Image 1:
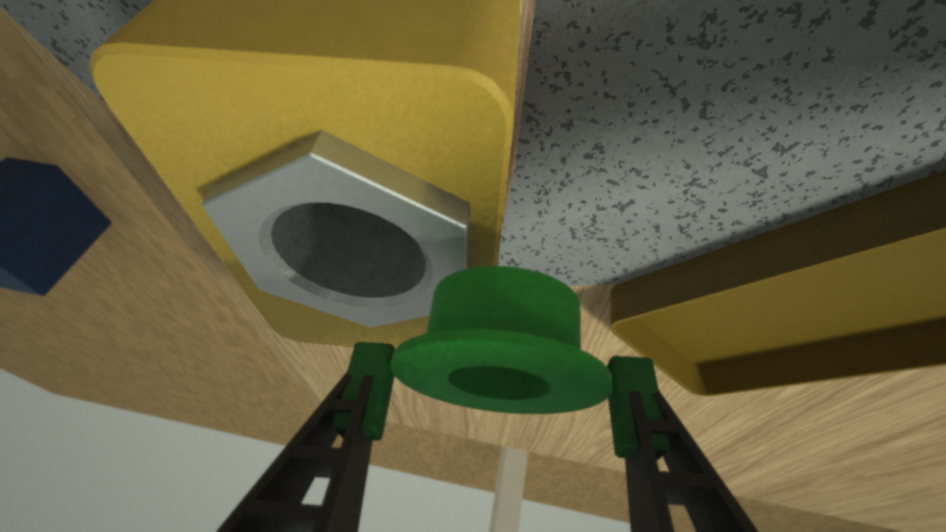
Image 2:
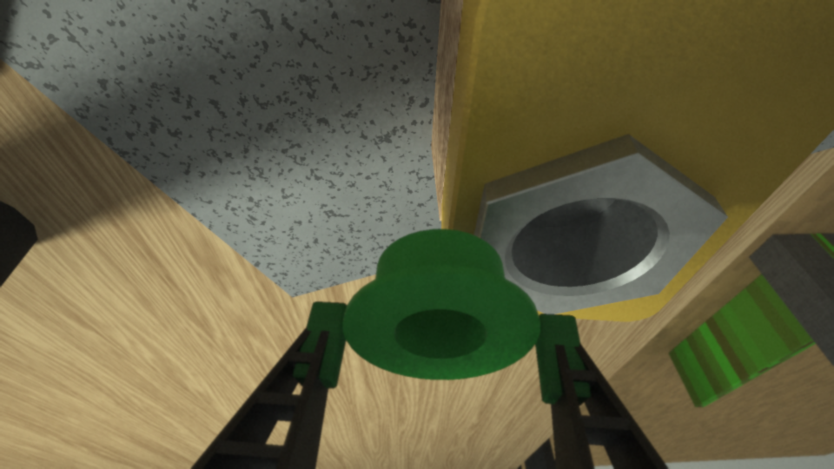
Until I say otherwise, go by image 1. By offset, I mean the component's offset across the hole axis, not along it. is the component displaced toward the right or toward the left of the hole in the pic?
toward the right

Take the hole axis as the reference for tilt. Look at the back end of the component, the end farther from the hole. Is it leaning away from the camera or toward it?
Away

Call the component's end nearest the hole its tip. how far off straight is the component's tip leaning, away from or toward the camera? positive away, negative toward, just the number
-4°

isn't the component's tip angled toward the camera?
yes

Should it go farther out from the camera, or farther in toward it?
Farther out from the camera, 7.9 mm.
